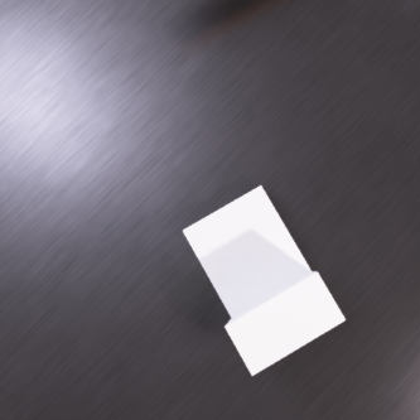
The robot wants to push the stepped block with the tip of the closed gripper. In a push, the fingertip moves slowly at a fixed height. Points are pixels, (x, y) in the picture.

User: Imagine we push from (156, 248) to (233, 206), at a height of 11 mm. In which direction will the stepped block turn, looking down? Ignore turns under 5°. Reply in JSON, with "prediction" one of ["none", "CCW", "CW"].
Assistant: {"prediction": "CW"}
